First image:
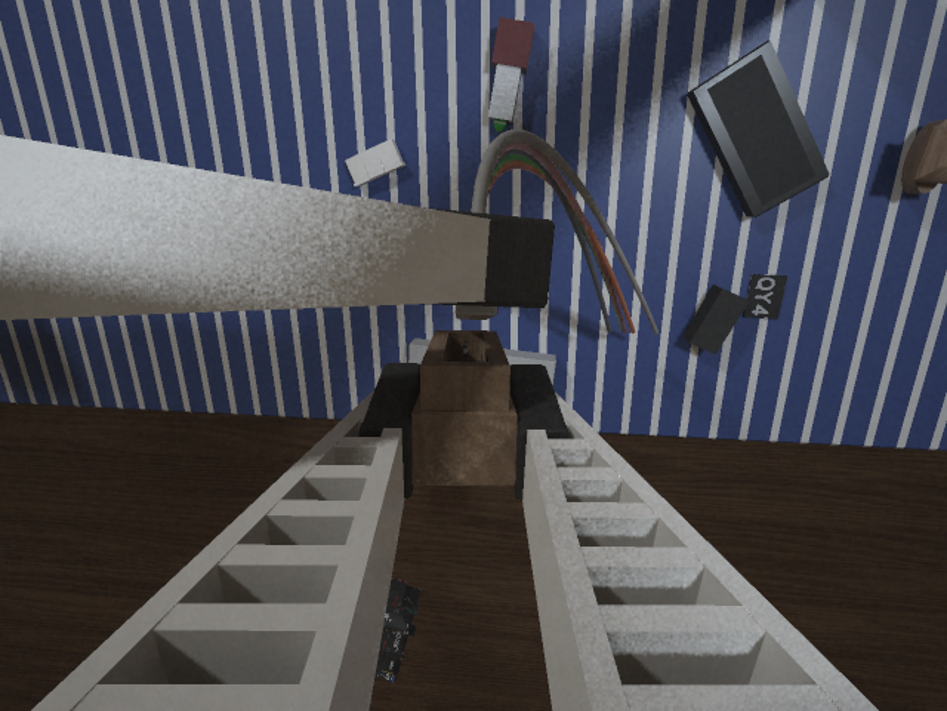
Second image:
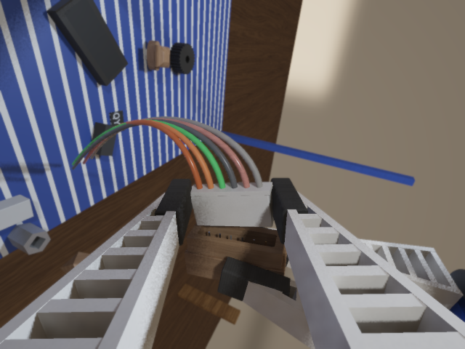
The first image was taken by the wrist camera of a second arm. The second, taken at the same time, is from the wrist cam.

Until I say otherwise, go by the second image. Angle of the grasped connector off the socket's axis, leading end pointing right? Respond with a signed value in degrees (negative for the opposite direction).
8
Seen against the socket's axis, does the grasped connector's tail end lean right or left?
Left
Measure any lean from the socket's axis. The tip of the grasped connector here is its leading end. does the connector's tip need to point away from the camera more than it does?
yes
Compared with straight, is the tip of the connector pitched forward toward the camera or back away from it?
The tip is pitched forward toward the camera.
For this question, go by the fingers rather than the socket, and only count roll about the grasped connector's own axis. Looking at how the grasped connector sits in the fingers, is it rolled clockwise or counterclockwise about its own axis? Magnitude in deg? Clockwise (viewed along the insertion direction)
Clockwise, 16 degrees
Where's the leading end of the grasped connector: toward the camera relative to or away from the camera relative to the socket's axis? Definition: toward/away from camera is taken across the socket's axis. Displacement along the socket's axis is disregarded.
Away
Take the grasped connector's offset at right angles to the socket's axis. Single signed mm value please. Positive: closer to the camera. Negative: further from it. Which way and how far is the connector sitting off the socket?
-2
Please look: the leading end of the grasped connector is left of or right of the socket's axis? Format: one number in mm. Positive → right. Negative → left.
-1
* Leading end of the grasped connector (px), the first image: (473, 317)
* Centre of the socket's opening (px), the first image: (465, 344)
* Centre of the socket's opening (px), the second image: (236, 234)
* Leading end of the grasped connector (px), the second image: (234, 221)
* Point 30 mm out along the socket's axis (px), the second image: (235, 181)
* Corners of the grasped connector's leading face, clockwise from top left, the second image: (202, 216), (274, 217), (272, 227), (196, 225)
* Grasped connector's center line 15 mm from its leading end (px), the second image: (230, 195)
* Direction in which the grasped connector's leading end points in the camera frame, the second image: [0.16, 0.91, 0.37]
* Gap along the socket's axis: 6 mm
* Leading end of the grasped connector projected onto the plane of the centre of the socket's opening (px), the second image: (235, 231)
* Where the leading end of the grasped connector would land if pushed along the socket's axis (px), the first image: (473, 343)
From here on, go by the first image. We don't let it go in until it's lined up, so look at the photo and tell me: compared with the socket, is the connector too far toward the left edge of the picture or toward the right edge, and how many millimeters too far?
Toward the right edge, 2 mm
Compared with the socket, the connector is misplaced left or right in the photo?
Right
